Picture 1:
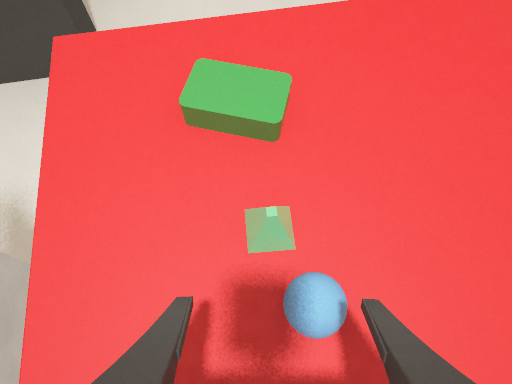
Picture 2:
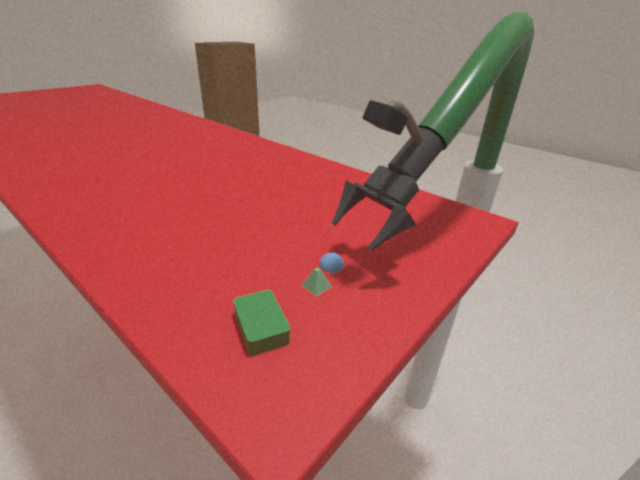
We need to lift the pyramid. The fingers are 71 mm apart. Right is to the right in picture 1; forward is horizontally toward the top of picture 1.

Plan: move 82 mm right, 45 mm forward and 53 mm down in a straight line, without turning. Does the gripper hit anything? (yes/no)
no
